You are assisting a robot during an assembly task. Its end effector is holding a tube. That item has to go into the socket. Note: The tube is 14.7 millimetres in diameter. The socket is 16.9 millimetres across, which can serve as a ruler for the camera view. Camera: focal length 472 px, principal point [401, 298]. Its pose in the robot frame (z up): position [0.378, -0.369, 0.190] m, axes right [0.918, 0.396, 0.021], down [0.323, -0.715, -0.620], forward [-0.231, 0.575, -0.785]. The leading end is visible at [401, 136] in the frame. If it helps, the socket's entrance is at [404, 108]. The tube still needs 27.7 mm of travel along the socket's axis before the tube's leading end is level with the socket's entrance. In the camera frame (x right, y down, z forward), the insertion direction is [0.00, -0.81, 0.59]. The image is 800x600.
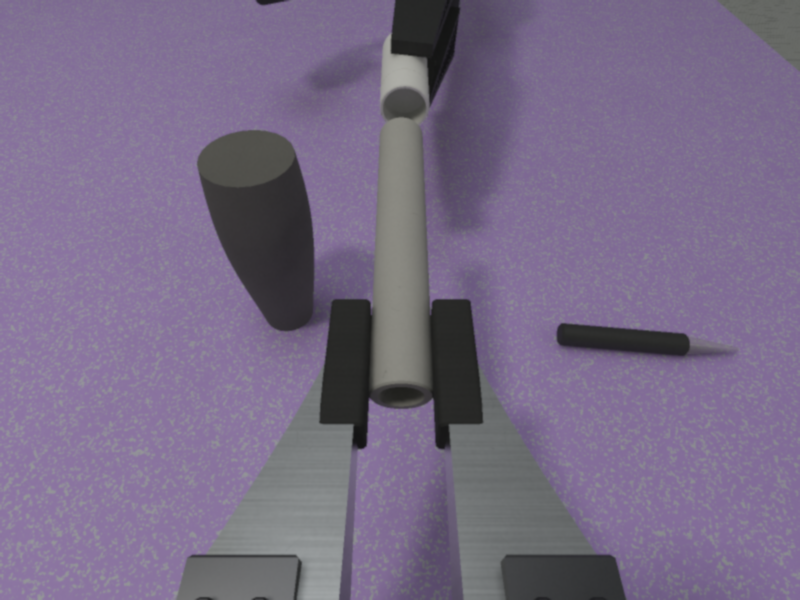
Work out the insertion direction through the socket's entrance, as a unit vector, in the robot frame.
[-0.39, 0.92, 0.04]
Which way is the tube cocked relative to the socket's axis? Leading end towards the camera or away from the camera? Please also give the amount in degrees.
0°
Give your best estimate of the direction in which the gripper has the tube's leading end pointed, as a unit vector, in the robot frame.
[-0.40, 0.92, 0.04]
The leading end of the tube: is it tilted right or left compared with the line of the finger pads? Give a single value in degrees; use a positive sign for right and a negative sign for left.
0
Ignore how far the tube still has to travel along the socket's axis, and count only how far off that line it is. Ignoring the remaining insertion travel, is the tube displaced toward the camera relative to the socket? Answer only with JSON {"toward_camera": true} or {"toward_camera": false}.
{"toward_camera": true}
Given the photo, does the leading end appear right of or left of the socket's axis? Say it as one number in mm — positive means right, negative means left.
-1.2
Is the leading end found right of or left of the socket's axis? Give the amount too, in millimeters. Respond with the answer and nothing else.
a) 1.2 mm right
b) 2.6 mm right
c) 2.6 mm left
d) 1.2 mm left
d
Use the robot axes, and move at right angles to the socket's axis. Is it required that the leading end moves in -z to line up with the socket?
Yes
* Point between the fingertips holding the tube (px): [401, 313]
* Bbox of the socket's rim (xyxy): [383, 88, 426, 127]
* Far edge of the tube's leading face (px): [401, 154]
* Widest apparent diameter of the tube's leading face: 43 px
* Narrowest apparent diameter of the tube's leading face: 37 px
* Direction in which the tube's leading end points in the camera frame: [0.00, -0.81, 0.58]
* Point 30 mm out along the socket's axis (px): [404, 157]
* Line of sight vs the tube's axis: 35°
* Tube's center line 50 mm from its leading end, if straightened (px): [400, 245]
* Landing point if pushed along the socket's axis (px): [401, 92]
